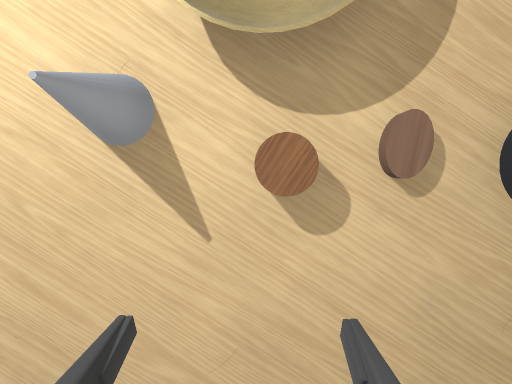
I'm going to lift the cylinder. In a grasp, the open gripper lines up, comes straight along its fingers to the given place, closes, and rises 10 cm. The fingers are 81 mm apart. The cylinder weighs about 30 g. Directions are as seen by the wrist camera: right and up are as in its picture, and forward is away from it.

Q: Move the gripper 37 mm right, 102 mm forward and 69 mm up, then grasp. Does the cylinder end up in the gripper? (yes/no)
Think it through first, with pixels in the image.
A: Open fingertips: (241, 170) and (349, 170)
Their height above the table: 21 mm
Way in: clear.
The fingers overlap it by 11 mm from their tips.
Width at the pads: 45 mm
Once gripped, the pads press on it head-on.
Weight: about 30 g
Center of mass: (285, 164)
The pads can hold that.
Answer: yes
